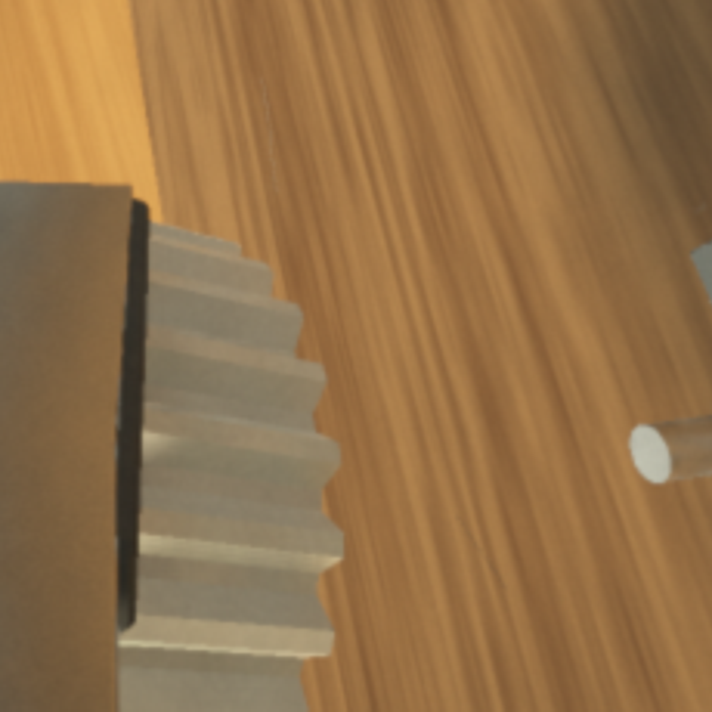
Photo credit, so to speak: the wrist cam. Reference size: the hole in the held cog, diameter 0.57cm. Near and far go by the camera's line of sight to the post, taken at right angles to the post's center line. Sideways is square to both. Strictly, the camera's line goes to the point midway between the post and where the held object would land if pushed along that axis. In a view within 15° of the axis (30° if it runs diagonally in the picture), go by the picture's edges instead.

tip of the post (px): [649, 453]
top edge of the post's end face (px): [640, 425]
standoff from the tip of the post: 49.5 mm
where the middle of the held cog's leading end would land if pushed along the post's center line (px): [571, 454]
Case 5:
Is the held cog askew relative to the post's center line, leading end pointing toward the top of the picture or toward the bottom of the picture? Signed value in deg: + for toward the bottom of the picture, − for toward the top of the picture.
12
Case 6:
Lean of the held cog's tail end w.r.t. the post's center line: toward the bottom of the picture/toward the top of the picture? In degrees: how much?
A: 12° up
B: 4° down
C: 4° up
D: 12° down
A
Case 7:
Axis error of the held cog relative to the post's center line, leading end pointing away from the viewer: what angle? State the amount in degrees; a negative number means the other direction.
14
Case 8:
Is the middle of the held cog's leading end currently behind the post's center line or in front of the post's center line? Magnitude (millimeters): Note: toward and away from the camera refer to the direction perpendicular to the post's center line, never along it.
behind, 12.4 mm
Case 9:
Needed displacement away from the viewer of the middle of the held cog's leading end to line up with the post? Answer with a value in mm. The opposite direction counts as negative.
-12.4
